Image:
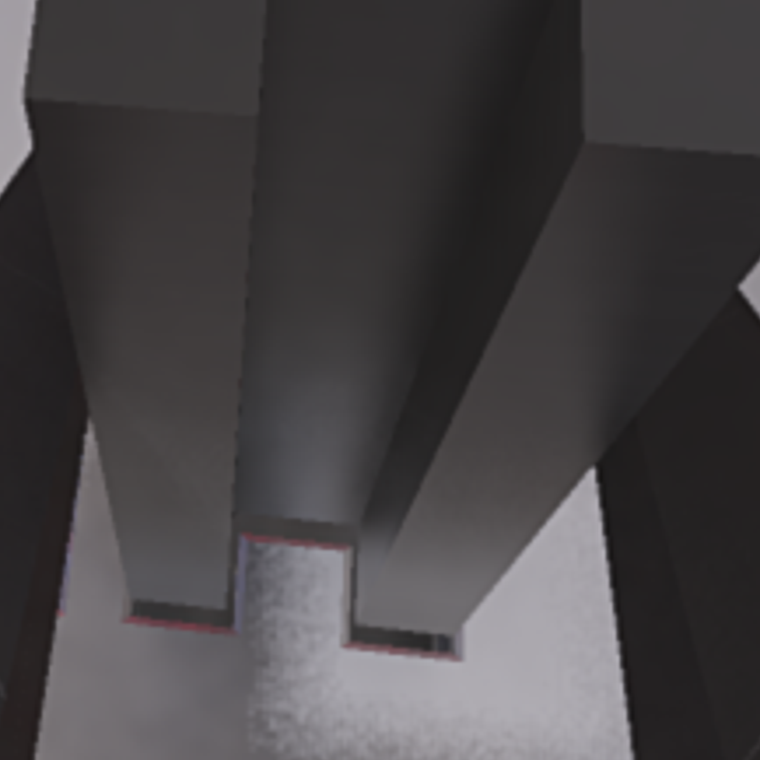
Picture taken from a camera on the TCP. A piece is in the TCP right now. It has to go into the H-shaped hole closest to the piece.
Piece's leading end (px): (298, 456)
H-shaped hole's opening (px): (299, 472)
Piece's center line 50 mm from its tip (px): (323, 331)
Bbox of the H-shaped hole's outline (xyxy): [130, 311, 460, 648]
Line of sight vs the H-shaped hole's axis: 13.7°
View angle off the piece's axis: 14.2°
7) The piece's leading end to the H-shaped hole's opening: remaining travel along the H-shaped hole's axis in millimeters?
Can't tell exactly when looking along the axis: probably 0 to 23 mm. A look from the side would help.
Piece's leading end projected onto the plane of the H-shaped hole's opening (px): (295, 471)
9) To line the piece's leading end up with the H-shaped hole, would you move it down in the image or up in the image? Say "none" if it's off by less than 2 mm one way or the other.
none
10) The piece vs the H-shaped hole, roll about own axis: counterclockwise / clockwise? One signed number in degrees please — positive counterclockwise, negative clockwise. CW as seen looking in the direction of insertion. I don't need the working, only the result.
0.0
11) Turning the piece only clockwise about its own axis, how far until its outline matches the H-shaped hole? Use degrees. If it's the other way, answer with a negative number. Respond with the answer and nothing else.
0.0
